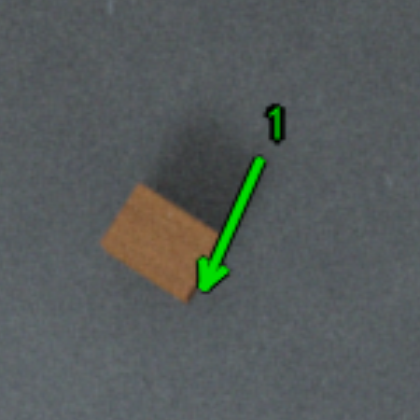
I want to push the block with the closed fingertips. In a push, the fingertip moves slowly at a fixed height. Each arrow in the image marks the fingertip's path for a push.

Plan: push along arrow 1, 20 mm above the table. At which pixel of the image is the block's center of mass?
(164, 245)

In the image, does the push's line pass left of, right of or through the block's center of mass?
Right of it

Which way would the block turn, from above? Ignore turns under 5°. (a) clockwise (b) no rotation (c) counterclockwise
a
